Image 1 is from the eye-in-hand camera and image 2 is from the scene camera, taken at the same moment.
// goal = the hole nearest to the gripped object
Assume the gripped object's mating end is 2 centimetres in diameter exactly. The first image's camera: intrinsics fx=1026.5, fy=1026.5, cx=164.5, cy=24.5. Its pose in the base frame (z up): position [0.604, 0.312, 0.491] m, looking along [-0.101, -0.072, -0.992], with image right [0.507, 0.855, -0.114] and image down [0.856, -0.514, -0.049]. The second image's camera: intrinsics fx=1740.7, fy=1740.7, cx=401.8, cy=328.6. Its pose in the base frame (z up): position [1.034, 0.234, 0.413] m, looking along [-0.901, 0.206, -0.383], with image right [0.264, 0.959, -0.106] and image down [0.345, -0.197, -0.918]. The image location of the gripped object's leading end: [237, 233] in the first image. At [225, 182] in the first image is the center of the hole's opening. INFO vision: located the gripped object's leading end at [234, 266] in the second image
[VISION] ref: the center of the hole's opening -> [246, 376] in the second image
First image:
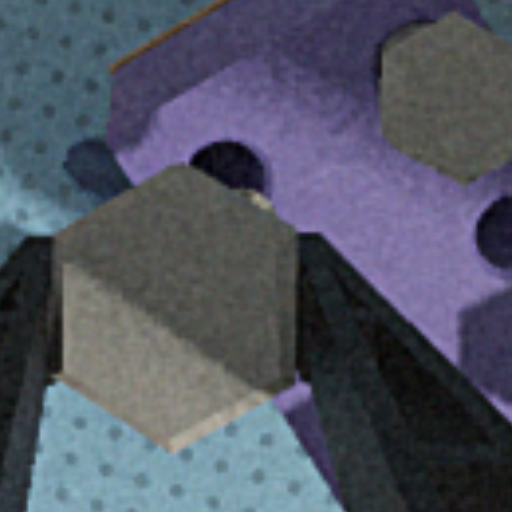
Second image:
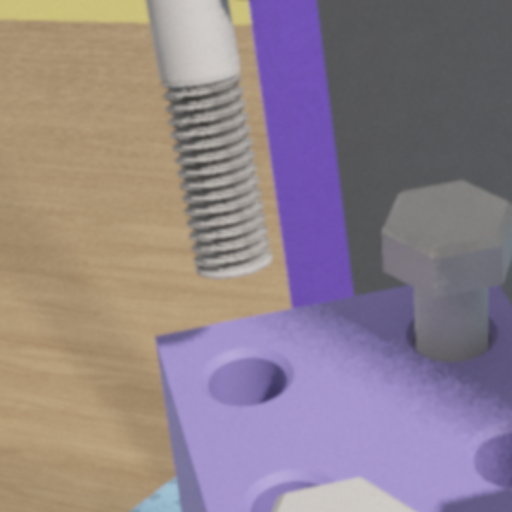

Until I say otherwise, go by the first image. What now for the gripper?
Tilt the gripped object's rear end 6° right and 18° farther from the camera, pivoting on its leading end. Then slide it straight in.
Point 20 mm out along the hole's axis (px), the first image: [232, 210]
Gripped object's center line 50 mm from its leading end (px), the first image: [211, 262]
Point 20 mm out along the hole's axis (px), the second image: [239, 314]
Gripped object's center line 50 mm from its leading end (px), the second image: [199, 68]
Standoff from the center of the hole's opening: 34.7 mm
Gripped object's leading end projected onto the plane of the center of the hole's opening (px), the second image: [246, 375]
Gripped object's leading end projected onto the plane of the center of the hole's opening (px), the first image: [224, 181]
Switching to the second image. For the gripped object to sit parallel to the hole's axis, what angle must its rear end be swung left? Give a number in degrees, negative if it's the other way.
-3
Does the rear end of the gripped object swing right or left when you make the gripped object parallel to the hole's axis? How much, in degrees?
Right, 3°
